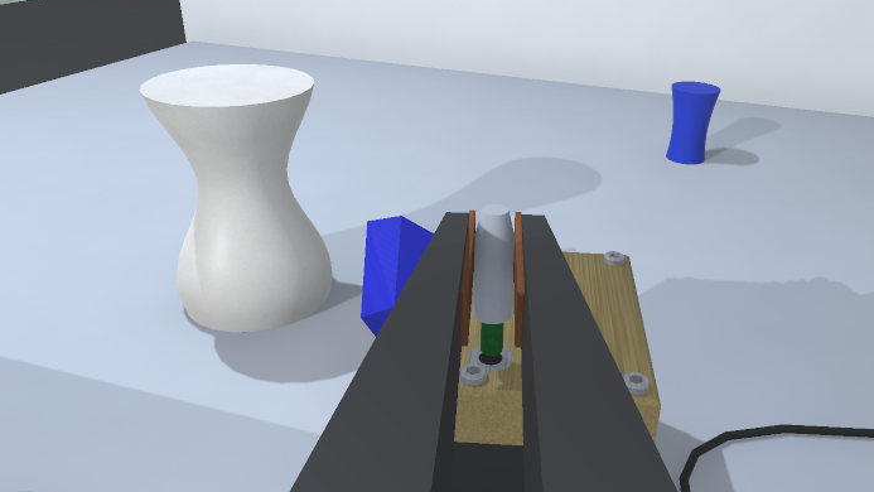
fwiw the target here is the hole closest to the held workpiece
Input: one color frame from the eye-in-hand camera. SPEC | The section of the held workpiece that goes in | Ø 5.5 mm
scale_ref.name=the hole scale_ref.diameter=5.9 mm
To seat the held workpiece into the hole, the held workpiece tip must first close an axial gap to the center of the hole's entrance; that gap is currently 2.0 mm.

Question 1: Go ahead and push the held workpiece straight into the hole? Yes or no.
Yes. It's lined up and straight, so slide it straight in.
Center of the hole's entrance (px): (490, 357)
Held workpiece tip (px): (491, 351)
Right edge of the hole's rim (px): (502, 358)
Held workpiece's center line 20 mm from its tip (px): (493, 280)
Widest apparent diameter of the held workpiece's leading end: 16 px
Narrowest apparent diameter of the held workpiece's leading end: 9 px
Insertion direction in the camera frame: [-0.04, 0.89, 0.45]
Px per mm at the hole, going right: 4.0
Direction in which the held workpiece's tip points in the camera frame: [-0.04, 0.89, 0.45]
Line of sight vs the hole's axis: 54 degrees
